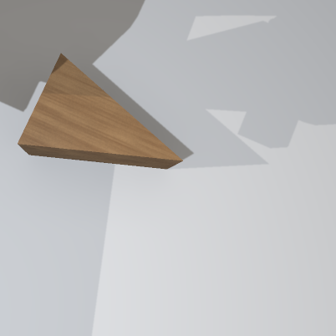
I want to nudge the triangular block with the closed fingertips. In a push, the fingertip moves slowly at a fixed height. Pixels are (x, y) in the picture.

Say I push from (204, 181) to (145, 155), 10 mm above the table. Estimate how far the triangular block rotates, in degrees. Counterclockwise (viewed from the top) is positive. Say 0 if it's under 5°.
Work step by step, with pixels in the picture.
In the picture, it goes mostly left.
The center of mass is at (86, 126).
The push's line passes through the center of mass.
Pushing left, through the center of mass, slides it with almost no turn.
Answer: 0
